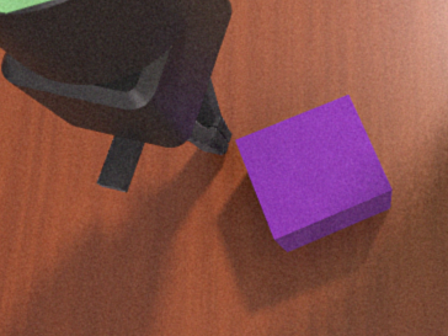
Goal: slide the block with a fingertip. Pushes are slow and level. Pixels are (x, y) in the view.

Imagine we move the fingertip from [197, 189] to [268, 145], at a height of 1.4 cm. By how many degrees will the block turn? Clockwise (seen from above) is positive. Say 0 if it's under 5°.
24
